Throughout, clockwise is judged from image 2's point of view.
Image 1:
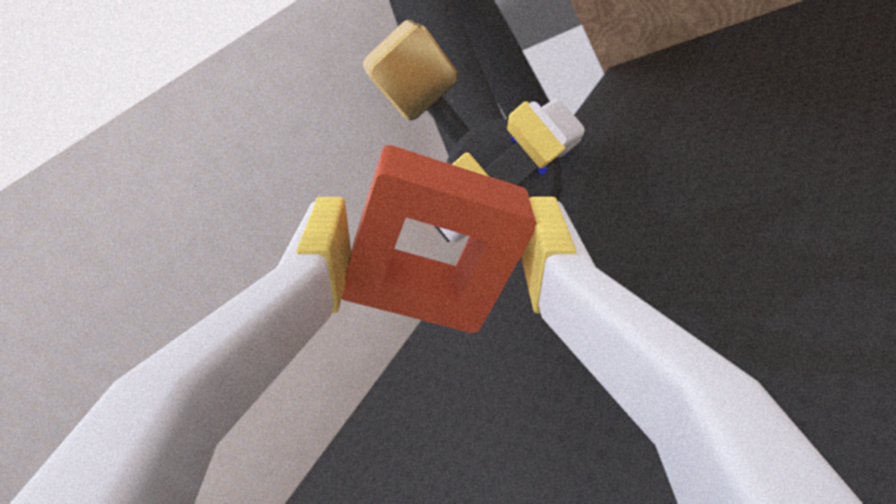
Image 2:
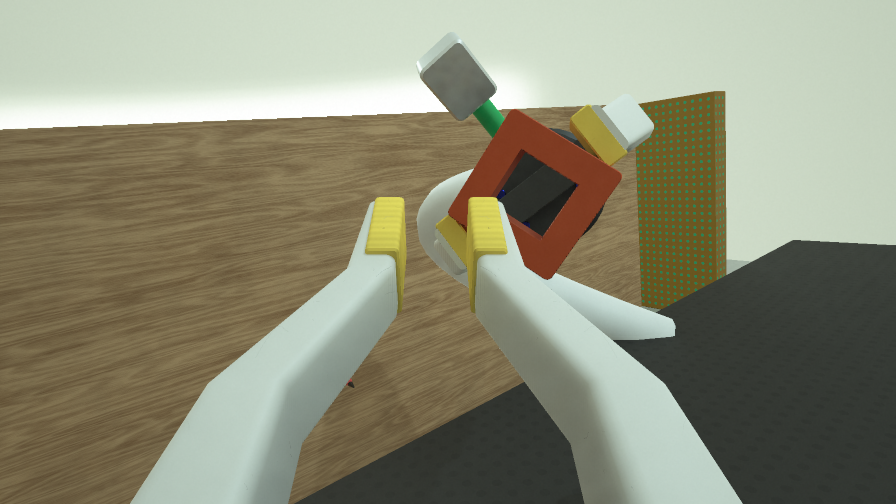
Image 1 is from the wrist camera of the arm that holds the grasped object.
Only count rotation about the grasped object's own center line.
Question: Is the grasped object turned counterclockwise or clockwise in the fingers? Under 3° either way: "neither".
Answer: counterclockwise
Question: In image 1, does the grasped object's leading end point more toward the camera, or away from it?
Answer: away
